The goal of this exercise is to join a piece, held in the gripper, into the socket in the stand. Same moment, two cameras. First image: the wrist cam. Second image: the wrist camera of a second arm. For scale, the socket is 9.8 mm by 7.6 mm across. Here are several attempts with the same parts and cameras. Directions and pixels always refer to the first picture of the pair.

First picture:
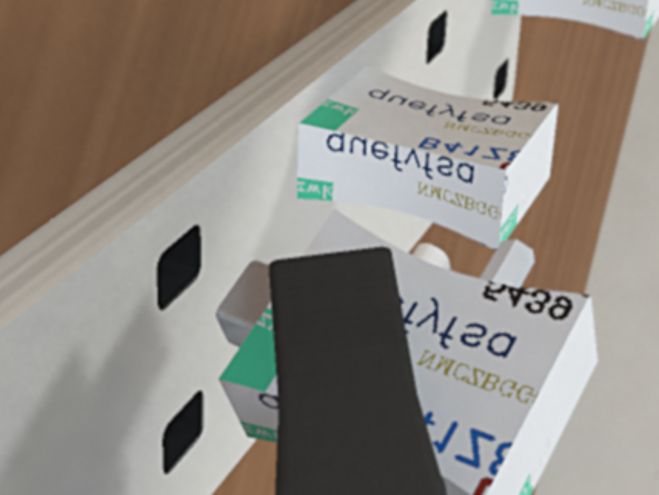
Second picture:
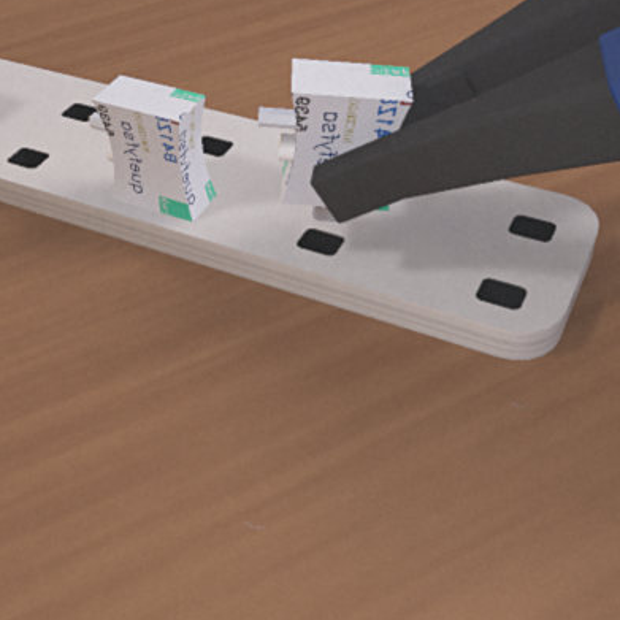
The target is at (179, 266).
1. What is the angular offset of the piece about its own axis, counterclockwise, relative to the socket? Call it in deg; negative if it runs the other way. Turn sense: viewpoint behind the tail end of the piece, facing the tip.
25
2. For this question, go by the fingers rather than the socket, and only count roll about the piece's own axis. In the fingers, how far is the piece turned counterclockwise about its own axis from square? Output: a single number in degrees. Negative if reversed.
7
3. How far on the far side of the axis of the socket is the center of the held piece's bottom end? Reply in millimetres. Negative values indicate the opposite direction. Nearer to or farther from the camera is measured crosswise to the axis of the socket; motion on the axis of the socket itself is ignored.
-2.5
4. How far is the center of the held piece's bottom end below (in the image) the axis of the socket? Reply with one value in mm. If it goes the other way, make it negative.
1.6
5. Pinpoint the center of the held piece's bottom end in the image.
(240, 300)

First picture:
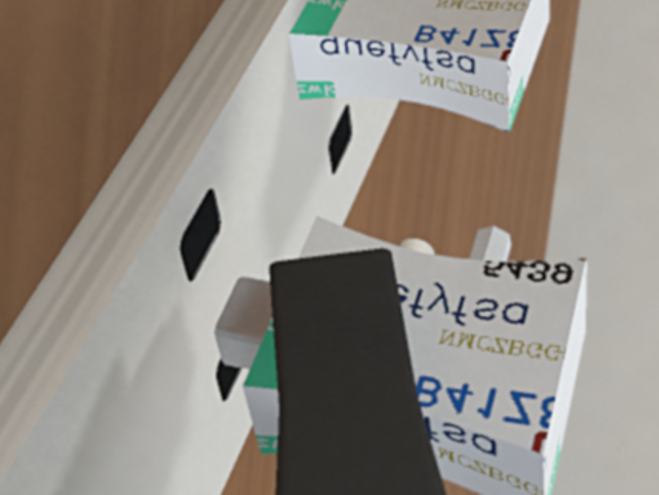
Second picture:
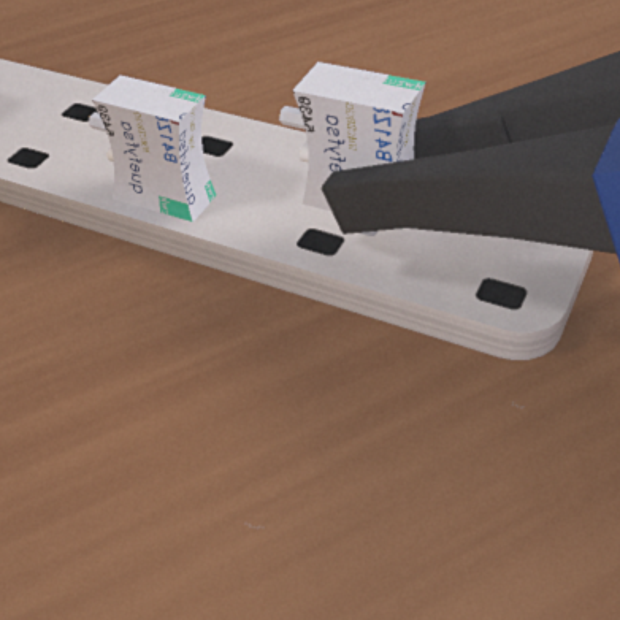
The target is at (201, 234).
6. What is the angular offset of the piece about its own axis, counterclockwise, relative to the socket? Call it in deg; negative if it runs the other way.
-1
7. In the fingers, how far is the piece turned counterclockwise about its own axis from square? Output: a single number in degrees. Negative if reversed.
0
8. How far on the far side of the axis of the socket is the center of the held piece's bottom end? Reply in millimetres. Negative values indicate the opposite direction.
-6.0
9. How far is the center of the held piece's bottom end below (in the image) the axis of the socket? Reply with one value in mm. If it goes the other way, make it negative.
8.7
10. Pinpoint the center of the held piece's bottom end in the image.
(231, 319)

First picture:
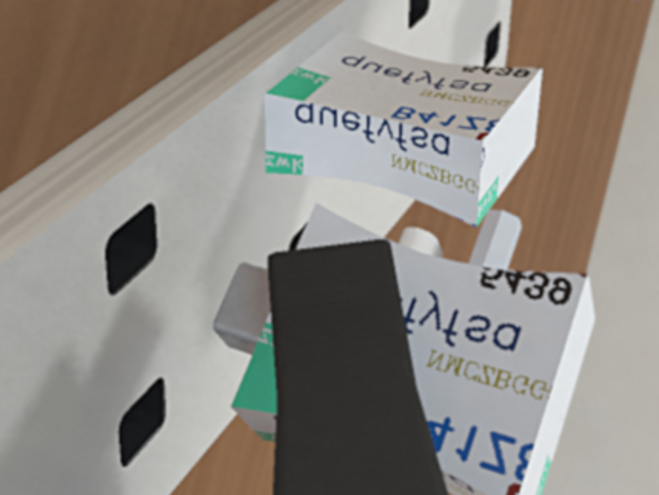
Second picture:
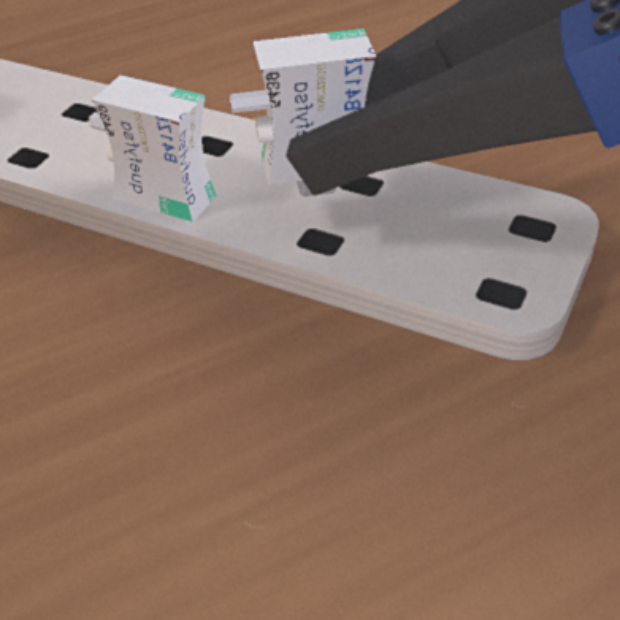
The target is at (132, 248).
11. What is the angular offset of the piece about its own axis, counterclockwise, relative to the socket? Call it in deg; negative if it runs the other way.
35
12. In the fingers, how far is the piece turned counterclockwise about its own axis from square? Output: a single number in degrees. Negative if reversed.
19
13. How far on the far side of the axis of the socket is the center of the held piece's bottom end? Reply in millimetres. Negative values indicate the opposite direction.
6.6
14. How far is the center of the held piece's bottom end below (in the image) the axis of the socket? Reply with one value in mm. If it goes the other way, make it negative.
2.4
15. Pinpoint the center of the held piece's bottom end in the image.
(233, 303)

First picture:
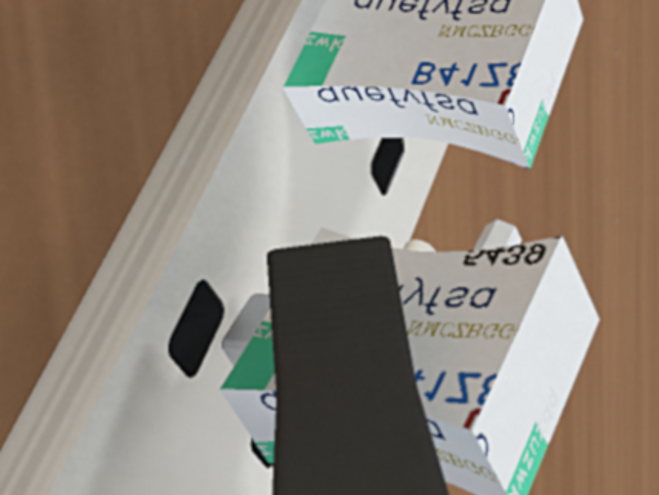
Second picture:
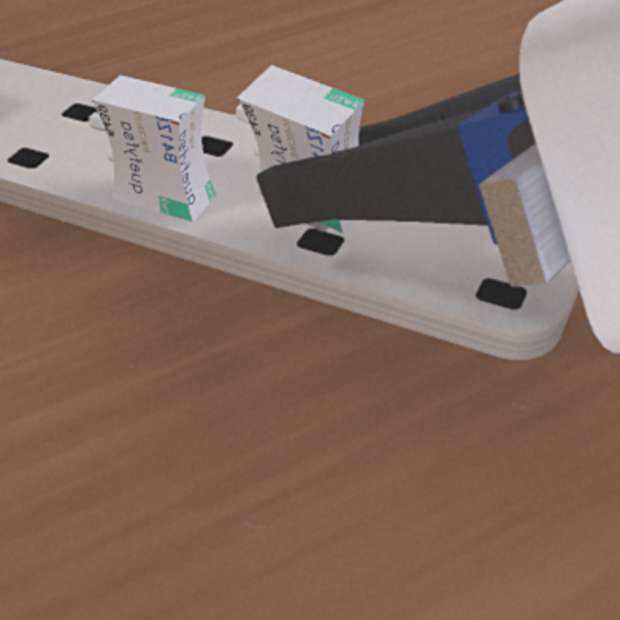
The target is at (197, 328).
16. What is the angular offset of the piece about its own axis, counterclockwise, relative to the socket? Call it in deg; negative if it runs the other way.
-11
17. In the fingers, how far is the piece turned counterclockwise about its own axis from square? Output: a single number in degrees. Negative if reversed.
1
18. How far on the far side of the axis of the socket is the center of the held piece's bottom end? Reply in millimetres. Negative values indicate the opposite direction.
1.9
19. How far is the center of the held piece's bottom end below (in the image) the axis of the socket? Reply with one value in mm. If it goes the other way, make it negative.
-0.6
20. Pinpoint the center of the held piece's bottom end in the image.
(248, 335)
